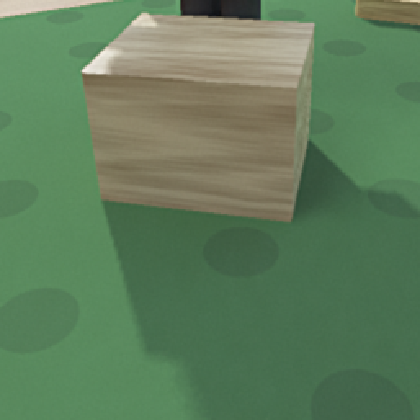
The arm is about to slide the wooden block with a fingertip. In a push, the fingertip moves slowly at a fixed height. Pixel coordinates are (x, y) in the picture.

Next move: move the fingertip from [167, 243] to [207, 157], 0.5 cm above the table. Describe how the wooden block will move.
It slides along with almost no turn.
